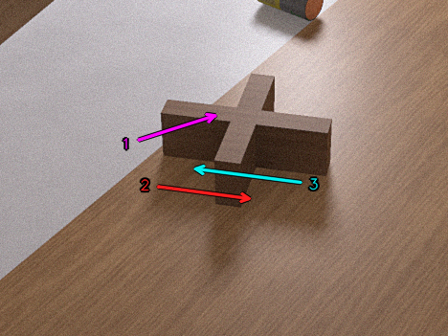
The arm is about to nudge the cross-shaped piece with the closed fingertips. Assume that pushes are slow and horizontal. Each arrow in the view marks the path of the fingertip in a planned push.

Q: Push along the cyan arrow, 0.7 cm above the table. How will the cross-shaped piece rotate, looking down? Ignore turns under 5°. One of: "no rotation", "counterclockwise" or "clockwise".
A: clockwise

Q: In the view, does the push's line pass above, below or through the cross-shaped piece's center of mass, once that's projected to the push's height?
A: Below it

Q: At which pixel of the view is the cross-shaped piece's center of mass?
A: (246, 137)

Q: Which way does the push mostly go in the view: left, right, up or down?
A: left

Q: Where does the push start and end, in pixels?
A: From (300, 182) to (195, 168)
